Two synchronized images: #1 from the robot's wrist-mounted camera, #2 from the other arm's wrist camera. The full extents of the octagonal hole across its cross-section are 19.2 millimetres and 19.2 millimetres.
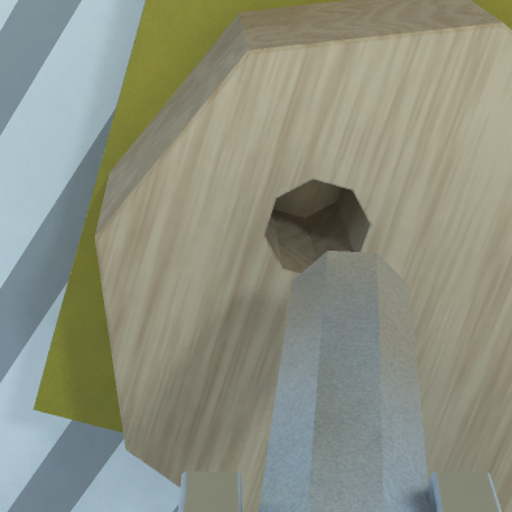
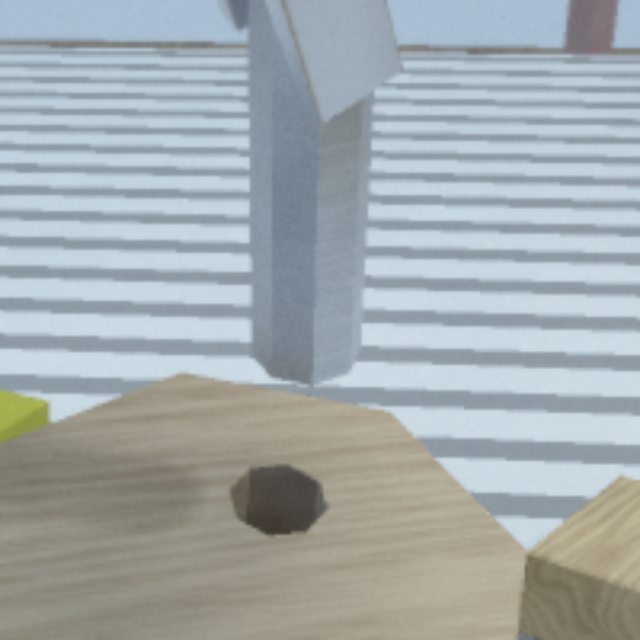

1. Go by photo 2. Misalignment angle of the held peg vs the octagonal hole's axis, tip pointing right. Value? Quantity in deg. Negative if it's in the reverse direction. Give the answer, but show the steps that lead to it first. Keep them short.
Tip at (306, 355)
30 mm back along its center line: (309, 210)
If it were straight, that would be at (323, 221)
The difference has a component of 15.4 px left
At about 5.82 px/mm, that's 15.4 / 5.82 = 2.6 mm
Its back end leans asin(2.6 / 30) = 5° that way, so its tip points right
=> 5

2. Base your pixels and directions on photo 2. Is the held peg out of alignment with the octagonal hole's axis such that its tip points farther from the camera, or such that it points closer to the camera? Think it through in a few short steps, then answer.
Tip at (306, 355)
30 mm back along its center line: (309, 210)
If it were straight, that would be at (323, 221)
The difference has a component of 10.9 px farther from the camera
At about 3.55 px/mm, that's 10.9 / 3.55 = 3.1 mm
Its back end leans asin(3.1 / 30) = 6° that way, so its tip points closer to the camera
=> closer

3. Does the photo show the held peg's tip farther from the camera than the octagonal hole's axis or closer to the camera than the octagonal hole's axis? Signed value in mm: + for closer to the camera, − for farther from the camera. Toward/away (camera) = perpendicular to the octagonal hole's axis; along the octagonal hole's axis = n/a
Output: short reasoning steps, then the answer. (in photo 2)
Photo 2: tip at (306, 355), octagonal hole at (278, 498)
Photo 1: tip at (349, 304), octagonal hole at (317, 230)
Let g be the gap along the axis, d the offset away from photo 2's camera, and s the offset to the right in photo 2
s ≈ 2.0 mm
In photo 2 it looks 27.1 mm out along the axis: 0.69 g + 0.72 d = 27.1
In photo 1 it looks 13.0 mm out along the axis: 0.35 g - 0.72 d - 0.6 s = 13.0
Solving: g = 39.7 mm, d = -0.4 mm
=> 0.4

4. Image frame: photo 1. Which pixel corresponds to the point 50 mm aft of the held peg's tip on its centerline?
(345, 469)

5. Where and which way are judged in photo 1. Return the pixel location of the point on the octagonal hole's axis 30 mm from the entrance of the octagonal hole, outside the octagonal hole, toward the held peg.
(334, 289)

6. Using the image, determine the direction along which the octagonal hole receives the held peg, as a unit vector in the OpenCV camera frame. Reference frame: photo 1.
[0.00, -0.31, 0.95]

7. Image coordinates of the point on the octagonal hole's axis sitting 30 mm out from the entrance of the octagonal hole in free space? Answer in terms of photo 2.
(291, 391)

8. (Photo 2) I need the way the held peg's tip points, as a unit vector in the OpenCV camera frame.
[0.02, 0.70, 0.72]

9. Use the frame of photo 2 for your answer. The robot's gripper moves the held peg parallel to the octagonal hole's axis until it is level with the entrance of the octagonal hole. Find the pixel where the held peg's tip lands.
(287, 500)

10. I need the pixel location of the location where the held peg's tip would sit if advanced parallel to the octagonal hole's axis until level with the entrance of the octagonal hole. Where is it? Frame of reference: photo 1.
(324, 223)
